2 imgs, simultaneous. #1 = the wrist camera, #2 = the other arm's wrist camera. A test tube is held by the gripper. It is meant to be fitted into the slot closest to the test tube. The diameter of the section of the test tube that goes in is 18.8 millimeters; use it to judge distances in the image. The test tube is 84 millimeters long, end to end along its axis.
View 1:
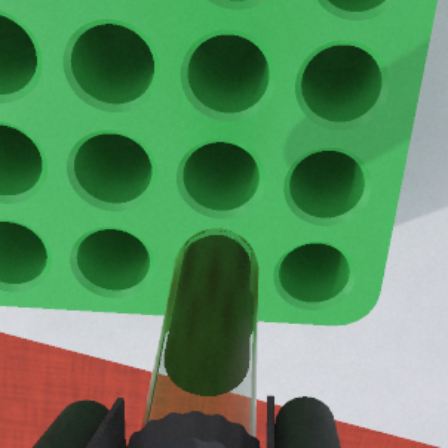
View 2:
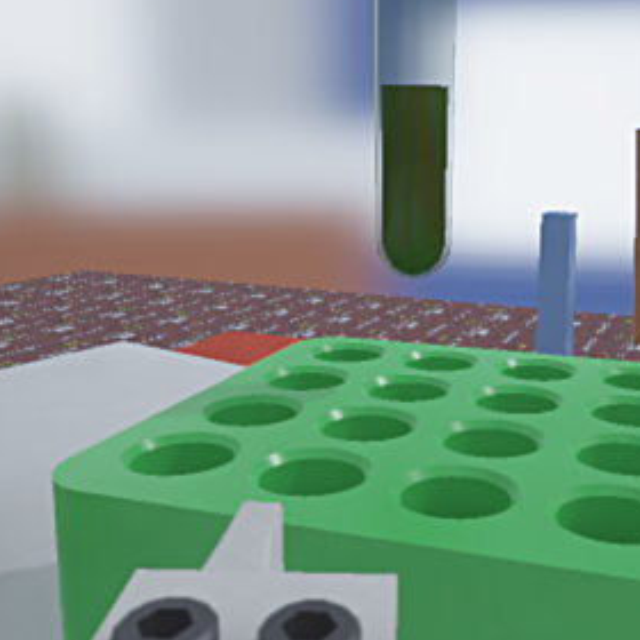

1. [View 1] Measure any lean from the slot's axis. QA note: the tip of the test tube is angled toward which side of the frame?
Right
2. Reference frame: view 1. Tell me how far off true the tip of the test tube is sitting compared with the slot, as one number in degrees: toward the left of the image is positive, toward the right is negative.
-2°
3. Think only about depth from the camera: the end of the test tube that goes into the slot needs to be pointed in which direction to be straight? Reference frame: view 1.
Toward the camera
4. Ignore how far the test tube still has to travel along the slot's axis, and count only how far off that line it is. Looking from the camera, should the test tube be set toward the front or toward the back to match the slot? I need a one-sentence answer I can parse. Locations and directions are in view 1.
It should be set toward the front.
